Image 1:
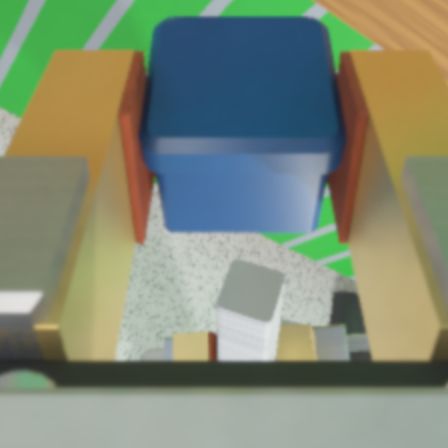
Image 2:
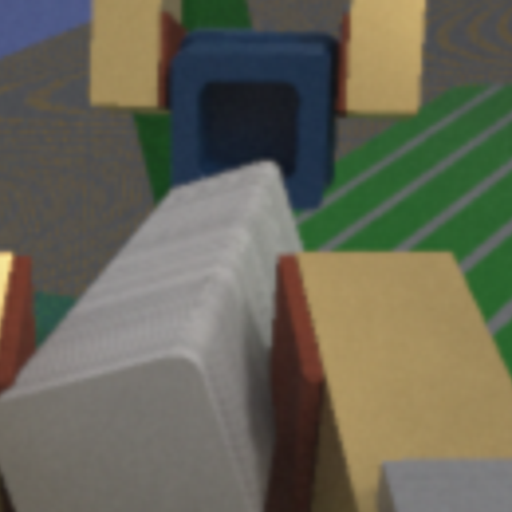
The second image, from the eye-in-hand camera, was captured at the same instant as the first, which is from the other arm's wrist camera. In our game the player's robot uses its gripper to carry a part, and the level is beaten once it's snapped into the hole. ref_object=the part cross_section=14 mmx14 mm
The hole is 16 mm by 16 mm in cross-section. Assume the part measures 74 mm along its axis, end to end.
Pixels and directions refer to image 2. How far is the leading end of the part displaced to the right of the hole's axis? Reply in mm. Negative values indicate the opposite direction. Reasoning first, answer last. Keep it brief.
Tip at (236, 229), hole at (247, 132)
Gap along the axis ≈ 52.0 mm
Pushed straight in, it lands at (267, 149)
Its miss has a component of 20.0 px right
Scale that way ≈ 6.15 px/mm
Offset = 20.0 / 6.15 = 3.3 mm
Final answer: +3.3
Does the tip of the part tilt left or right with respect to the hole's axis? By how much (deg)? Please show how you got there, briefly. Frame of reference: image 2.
Tip at (236, 229)
50 mm back along its center line: (176, 360)
If it were straight, that would be at (176, 385)
The difference has a component of 0.0 px right
At about 12.32 px/mm, that's 0.0 / 12.32 = 0.0 mm
Its back end leans asin(0.0 / 50) = 0° that way
Final answer: 0°
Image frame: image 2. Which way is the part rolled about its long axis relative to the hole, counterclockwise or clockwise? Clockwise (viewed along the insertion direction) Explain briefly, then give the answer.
Across its tip, its midline runs from (181, 245) to (292, 213)
Matched to the hole, that would run from (178, 227) to (294, 232)
So it's rolled about 19° counterclockwise
Final answer: Counterclockwise
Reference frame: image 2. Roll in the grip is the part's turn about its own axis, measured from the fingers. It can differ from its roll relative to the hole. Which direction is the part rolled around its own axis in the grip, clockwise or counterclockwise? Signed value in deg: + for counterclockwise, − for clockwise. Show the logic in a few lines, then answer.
Across its tip, its midline runs from (181, 245) to (292, 213)
Square in the fingers, that would run from (178, 227) to (294, 231)
So it's rolled about 18° counterclockwise
Final answer: +18
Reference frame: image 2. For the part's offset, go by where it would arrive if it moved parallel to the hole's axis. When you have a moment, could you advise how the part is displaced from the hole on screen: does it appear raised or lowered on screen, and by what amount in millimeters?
Lowered, 2.7 mm
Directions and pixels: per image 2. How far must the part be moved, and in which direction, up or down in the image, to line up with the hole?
2.7 mm up
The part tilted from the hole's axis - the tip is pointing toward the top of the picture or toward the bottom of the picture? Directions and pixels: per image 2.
Down
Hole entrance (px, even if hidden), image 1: (240, 170)
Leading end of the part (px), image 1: (251, 289)
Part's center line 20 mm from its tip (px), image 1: (249, 326)
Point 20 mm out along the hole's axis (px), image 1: (239, 230)
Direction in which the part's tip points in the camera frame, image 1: [0.00, -0.72, -0.70]
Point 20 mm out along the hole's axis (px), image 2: (235, 155)
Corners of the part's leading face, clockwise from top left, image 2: (163, 191), (275, 157), (308, 268), (199, 298)
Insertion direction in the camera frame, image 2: [0.17, -0.32, 0.93]
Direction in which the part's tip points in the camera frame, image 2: [0.17, -0.27, 0.95]
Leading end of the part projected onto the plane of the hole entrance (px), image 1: (258, 157)
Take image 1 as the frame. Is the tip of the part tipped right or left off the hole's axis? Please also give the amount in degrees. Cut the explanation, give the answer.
0°
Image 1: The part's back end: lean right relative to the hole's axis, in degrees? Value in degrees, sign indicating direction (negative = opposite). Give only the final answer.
0
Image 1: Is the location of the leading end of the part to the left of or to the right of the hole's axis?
Right
